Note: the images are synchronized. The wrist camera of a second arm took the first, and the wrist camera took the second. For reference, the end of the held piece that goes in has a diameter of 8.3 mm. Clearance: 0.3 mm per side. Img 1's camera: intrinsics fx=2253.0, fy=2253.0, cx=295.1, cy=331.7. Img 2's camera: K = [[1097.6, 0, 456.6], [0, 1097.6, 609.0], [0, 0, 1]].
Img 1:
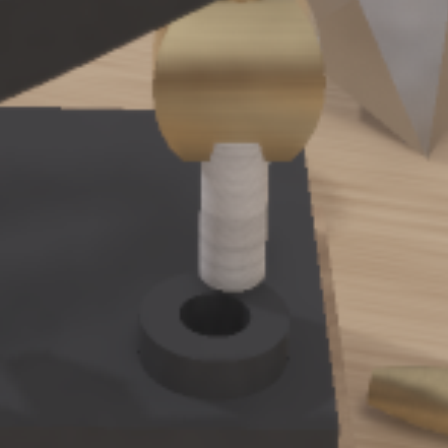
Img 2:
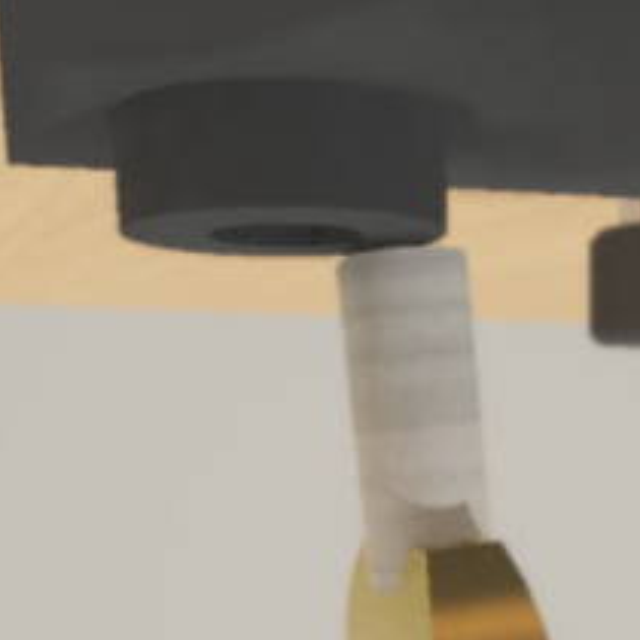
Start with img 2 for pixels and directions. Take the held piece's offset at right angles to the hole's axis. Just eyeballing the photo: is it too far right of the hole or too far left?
It's too far right.
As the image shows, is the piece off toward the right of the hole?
Yes
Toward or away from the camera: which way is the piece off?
Away from the camera
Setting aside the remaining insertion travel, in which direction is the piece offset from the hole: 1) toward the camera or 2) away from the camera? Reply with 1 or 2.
2
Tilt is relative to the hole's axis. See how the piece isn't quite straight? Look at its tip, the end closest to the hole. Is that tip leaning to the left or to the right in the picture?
Left
